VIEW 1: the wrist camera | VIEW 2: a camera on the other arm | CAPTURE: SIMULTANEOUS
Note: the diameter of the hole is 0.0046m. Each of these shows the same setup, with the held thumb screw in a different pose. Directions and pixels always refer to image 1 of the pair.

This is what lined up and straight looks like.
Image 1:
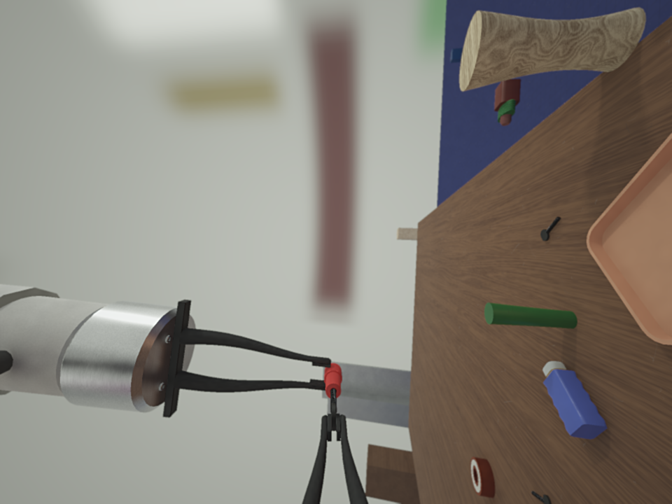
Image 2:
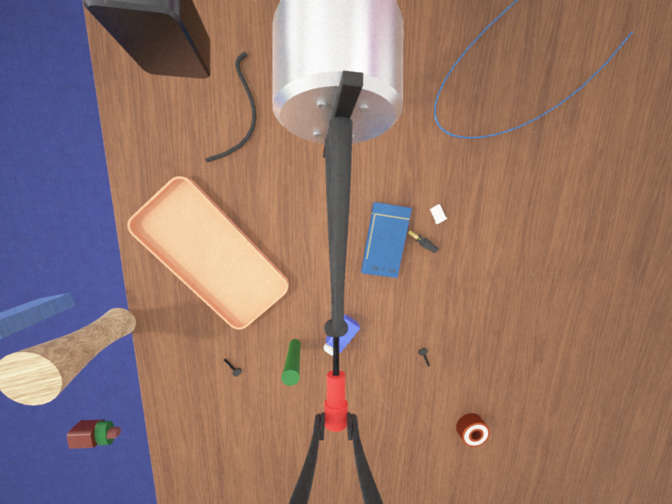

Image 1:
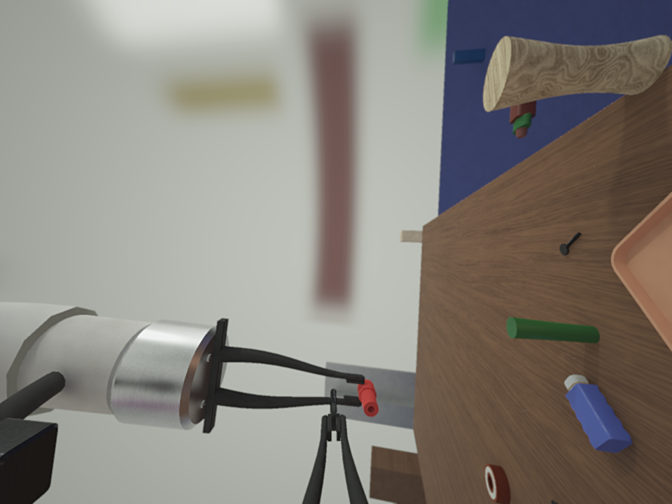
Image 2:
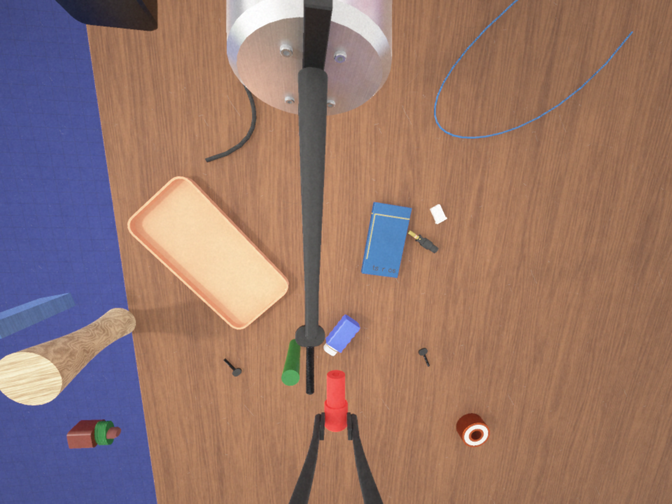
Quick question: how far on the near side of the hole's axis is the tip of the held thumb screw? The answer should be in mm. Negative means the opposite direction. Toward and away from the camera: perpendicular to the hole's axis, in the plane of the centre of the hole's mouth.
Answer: 19.3
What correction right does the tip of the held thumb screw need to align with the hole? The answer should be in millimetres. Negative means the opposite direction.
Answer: 24.0

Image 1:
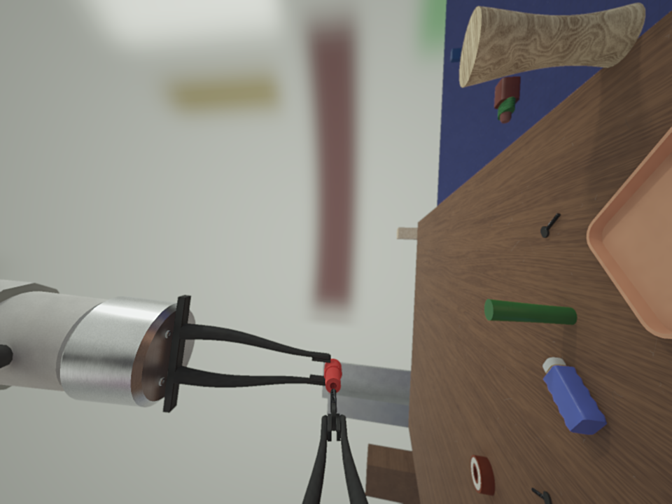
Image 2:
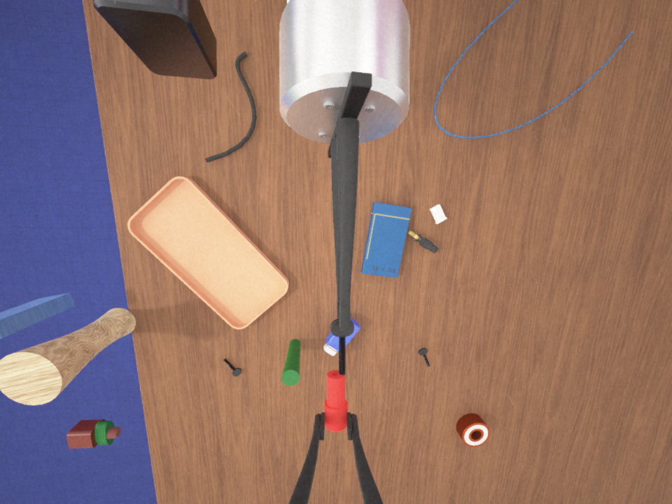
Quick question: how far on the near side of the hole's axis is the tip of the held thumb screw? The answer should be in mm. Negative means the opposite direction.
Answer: -3.6
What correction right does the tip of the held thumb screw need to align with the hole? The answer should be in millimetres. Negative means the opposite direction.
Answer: 0.0
